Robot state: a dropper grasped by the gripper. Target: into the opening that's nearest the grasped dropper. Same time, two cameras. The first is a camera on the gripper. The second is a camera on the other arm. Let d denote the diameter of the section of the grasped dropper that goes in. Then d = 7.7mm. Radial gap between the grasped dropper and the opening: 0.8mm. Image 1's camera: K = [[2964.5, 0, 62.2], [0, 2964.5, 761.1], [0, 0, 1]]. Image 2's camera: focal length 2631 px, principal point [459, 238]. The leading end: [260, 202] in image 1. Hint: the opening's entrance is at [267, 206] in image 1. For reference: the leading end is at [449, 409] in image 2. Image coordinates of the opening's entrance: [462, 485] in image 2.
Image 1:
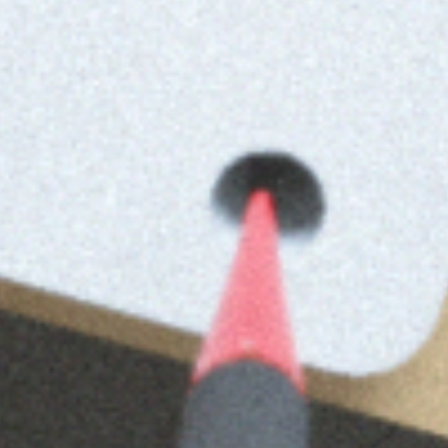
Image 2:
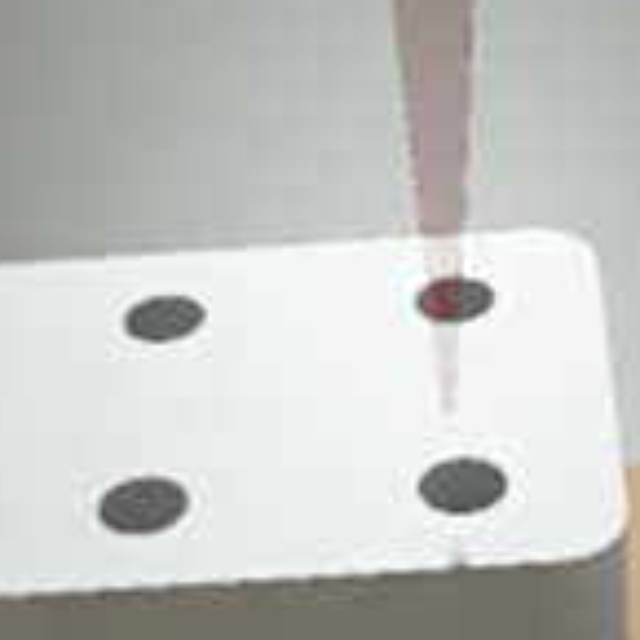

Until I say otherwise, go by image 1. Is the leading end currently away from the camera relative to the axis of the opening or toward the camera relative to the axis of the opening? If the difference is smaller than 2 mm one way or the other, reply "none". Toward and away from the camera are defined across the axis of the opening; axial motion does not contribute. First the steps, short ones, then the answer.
Image 1: leading end at [260, 202], opening at [267, 206]
Image 2: leading end at [449, 409], opening at [462, 485]
Let g be the gap along the axis, d the offset away from image 1's camera, and s the offset to the right in image 1
s ≈ -0.6 mm
In image 1 it looks -0.2 mm out along the axis: 0.31 g + 0.95 d = -0.2
In image 2 it looks 7.4 mm out along the axis: 0.77 g - 0.63 d + 0.05 s = 7.4
Solving: g = 7.5 mm, d = -2.7 mm
Answer: Toward

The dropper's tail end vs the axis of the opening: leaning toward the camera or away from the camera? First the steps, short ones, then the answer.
If it were straight, the dropper would be seen about 18° from end-on
It's seen about 15° from end-on
Its tail end leans 18 - 15 = 3° toward the camera, so its leading end points away from the camera
Answer: Toward

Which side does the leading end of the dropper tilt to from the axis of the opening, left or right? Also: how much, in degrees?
Left, 2°
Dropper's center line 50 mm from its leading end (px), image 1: [245, 422]
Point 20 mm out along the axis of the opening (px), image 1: [251, 289]
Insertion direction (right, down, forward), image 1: [0.12, -0.47, 0.87]
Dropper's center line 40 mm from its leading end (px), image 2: [434, 42]
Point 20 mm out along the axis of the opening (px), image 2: [450, 320]
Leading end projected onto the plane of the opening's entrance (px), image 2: [453, 469]
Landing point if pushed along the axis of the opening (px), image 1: [266, 173]
